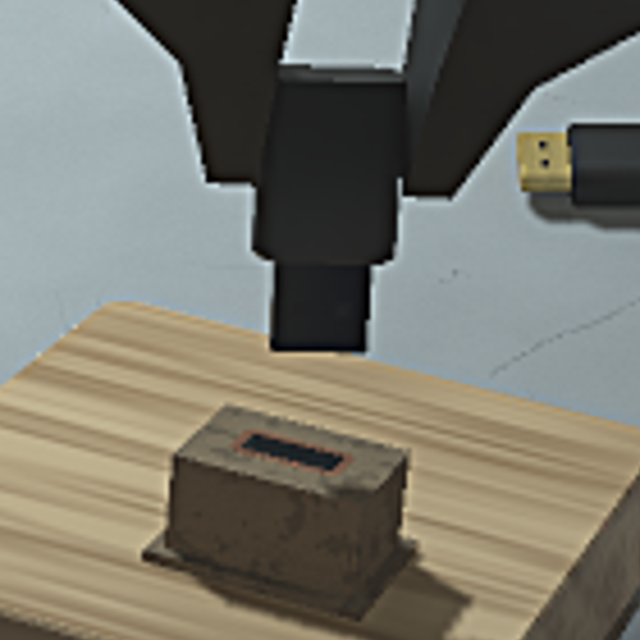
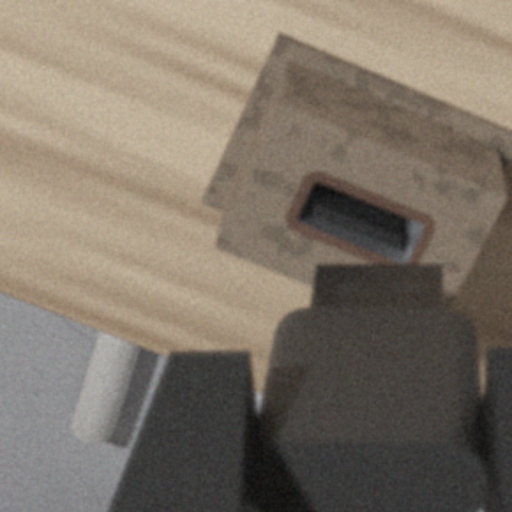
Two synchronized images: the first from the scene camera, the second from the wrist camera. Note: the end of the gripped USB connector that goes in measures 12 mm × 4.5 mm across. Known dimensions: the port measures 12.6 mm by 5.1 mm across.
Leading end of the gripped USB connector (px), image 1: (317, 346)
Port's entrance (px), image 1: (292, 452)
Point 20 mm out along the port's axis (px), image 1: (308, 306)
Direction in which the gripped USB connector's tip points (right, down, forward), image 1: [-0.04, 0.96, 0.27]
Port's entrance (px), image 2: (360, 223)
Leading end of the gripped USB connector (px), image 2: (379, 284)
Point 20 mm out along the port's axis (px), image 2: (360, 319)
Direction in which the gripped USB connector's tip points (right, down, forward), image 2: [0.03, -0.26, 0.97]
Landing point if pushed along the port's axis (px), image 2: (377, 217)
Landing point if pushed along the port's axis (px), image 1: (305, 451)

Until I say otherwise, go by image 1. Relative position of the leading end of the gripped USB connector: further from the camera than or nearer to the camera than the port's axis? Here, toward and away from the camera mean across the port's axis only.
Further

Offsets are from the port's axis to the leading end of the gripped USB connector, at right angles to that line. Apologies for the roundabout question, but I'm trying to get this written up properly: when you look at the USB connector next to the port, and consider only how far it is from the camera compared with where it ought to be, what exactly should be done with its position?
Move it closer to the camera

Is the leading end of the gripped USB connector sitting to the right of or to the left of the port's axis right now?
Right

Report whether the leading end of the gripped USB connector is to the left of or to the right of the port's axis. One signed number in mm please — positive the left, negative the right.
-1.7

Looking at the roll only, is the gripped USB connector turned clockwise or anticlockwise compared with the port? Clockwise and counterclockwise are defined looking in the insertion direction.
Anticlockwise

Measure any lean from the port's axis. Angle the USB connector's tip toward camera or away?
away

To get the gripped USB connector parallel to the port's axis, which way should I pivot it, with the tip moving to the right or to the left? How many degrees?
Left, 2°

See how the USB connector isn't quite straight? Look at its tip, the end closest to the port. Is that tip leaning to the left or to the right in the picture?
Right

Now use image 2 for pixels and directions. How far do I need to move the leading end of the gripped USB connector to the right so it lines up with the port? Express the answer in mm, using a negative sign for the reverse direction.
-1.7

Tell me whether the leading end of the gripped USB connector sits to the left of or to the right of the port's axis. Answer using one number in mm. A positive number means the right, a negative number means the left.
+1.7

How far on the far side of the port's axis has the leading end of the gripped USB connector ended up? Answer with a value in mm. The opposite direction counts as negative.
-0.6

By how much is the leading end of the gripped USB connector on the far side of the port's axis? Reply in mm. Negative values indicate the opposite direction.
-0.6
